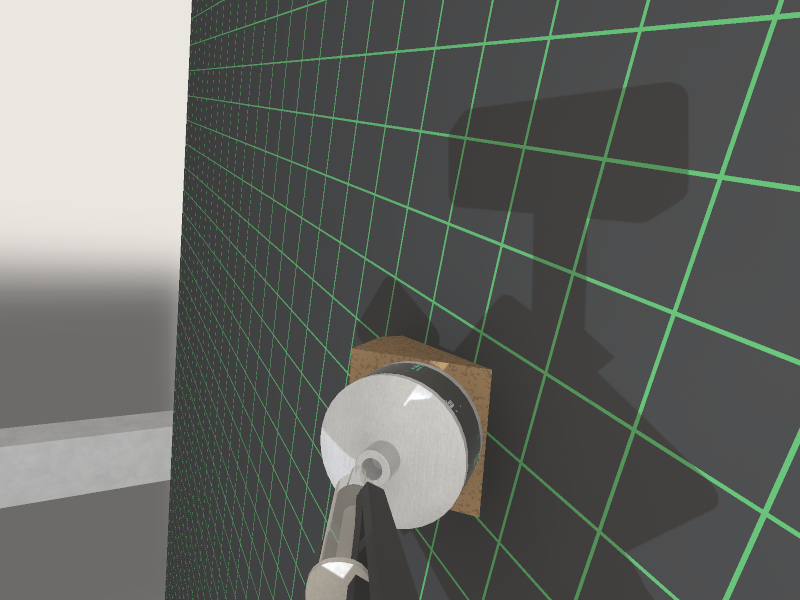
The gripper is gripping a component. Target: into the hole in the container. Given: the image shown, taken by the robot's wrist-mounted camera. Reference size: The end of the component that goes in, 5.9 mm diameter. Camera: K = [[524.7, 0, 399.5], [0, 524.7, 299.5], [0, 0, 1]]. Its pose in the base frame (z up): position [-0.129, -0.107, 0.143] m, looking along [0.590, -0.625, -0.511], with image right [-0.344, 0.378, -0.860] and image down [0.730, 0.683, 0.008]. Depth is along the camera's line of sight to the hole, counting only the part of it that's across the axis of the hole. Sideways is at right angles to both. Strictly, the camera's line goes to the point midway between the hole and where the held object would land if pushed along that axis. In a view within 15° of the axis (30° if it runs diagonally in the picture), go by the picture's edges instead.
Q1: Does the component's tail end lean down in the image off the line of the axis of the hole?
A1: yes
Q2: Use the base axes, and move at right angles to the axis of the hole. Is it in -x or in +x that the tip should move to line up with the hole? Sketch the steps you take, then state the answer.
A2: Move down in the image ≈ 2.1 mm, along [0.18, 0.86, -0.47]
Move away from the camera ≈ 3.2 mm, along [0.92, 0.02, 0.40]
x: 2.1 × 0.18 + 3.2 × 0.92 = 3.3 mm
=> +x
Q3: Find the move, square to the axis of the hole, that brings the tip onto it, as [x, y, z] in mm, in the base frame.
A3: [3.3, 1.9, 0.3]
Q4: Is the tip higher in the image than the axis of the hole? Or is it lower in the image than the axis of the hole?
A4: higher
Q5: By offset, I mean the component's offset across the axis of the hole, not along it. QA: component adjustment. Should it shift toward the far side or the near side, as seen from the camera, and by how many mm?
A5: Far side, 3.2 mm
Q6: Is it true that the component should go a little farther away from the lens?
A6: Yes
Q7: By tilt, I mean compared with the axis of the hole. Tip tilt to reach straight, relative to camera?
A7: 13° toward the camera.
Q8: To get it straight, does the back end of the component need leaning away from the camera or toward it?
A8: Away from the camera
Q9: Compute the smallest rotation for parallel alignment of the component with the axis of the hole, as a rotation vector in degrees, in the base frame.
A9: [19, 11, 1]
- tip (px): [358, 472]
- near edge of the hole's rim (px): [379, 462]
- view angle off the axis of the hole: 33°
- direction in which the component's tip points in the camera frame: [-0.01, -0.16, 0.99]
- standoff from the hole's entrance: 11.8 mm
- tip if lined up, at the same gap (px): [356, 483]
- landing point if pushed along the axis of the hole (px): [373, 458]
